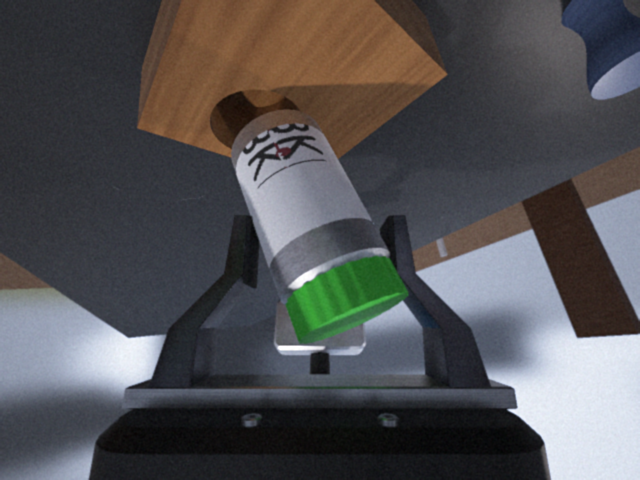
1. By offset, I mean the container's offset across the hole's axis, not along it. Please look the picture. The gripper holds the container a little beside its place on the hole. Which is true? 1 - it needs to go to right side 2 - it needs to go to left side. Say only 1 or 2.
2

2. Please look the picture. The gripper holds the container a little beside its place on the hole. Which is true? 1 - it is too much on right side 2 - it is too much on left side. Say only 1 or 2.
1

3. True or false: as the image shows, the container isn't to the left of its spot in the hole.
True

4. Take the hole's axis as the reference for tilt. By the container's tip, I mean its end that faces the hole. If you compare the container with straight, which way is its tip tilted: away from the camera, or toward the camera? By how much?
Away from the camera, 8 degrees

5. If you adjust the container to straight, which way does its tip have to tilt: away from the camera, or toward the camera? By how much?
Toward the camera, 8 degrees

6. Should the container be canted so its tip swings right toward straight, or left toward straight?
Right

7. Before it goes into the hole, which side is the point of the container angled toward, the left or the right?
It's angled toward the left.

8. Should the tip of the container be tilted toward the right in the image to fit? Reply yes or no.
yes

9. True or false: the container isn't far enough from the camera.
True
